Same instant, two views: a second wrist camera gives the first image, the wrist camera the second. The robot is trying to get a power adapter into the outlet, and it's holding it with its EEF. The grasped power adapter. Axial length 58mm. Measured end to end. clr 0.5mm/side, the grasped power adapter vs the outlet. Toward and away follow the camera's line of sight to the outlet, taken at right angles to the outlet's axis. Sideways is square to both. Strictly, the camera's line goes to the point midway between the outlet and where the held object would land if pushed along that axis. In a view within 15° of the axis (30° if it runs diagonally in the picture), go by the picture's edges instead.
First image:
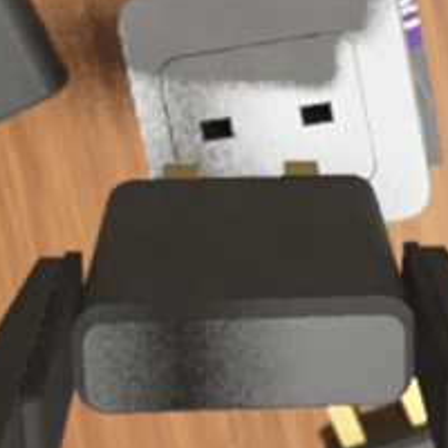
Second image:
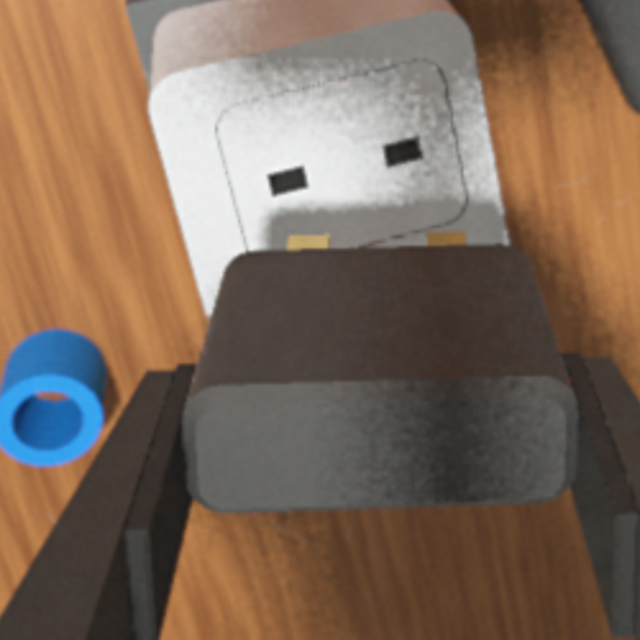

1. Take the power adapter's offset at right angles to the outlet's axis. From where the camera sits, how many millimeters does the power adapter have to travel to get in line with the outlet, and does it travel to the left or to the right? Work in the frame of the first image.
1.0 mm, to the right
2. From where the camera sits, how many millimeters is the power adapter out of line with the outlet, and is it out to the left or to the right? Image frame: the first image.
1.0 mm, to the left
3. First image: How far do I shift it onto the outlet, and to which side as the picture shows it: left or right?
1.0 mm to the right
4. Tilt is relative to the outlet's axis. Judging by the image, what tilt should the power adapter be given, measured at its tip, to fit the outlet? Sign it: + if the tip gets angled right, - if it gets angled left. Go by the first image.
10°
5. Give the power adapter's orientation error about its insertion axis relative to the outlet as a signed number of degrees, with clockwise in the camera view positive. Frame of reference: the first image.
10°
